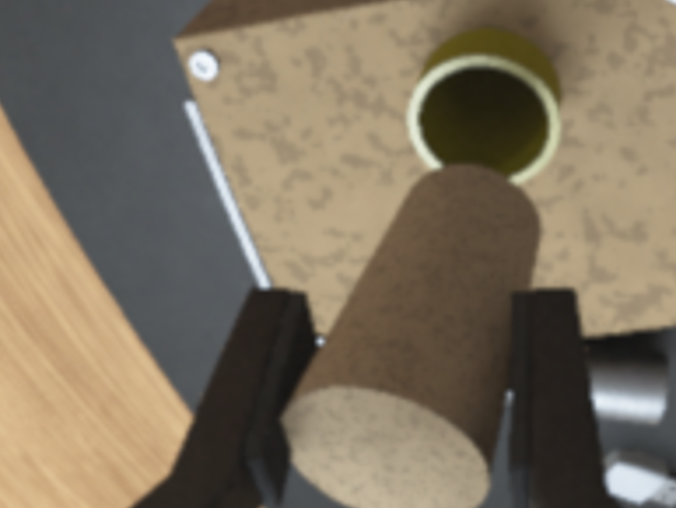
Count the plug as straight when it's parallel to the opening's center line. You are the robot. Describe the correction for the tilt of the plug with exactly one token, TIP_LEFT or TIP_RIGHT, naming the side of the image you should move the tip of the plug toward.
TIP_LEFT
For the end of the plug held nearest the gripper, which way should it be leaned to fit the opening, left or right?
right
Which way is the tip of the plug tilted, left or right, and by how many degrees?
Right, 6 degrees
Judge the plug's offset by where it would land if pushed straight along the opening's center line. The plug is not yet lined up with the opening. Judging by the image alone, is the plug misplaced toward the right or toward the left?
Toward the right
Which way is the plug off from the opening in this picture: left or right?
right
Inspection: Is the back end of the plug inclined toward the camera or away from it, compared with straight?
The back end is inclined 2° away from the camera.
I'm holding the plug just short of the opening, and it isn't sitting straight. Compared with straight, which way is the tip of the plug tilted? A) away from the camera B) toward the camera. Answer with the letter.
B
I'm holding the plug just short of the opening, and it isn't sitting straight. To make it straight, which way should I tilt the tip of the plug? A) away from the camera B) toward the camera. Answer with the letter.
A
